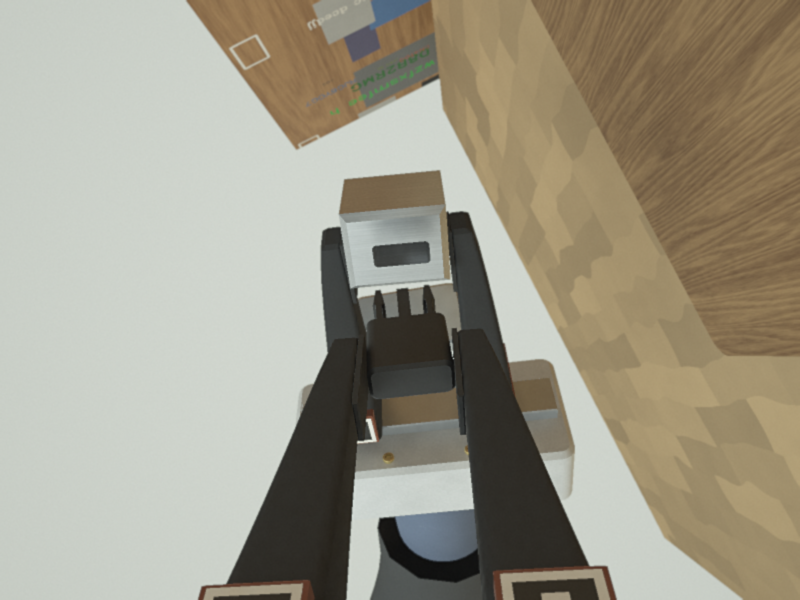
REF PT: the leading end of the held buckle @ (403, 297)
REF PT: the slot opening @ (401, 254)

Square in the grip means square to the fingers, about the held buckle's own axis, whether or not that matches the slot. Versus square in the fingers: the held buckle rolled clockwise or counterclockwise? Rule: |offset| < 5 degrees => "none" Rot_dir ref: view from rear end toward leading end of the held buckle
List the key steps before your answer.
Across its leading end, its midline runs from (376, 300) to (430, 294)
Square in the fingers, that would run from (376, 300) to (430, 294)
So it's rolled about 0°
Answer: none

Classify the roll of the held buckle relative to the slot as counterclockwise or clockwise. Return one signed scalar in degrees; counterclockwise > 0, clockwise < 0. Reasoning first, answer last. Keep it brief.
Across its leading end, its midline runs from (376, 300) to (430, 294)
Matched to the slot, that would run from (376, 300) to (430, 294)
So it's rolled about 0°
Answer: 0

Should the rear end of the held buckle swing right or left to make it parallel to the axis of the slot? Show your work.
Leading end at (403, 297)
30 mm back along its center line: (409, 359)
If it were straight, that would be at (404, 359)
The difference has a component of 4.8 px right
At about 3.82 px/mm, that's 4.8 / 3.82 = 1.3 mm
Its rear end leans asin(1.3 / 30) = 2° that way, so its leading end points left
Answer: left

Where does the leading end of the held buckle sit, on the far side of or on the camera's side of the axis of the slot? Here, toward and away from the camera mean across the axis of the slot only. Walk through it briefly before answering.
Leading end at (403, 297), slot at (401, 254)
Gap along the axis ≈ 22.0 mm
Pushed straight in, it lands at (402, 261)
Its miss has a component of 7.0 px away from the camera
Scale that way ≈ 2.68 px/mm
Offset = 7.0 / 2.68 = 2.6 mm
Answer: far side
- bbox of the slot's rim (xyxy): [371, 240, 431, 267]
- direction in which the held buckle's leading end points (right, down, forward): [-0.05, -0.54, 0.84]
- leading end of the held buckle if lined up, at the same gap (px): (402, 290)
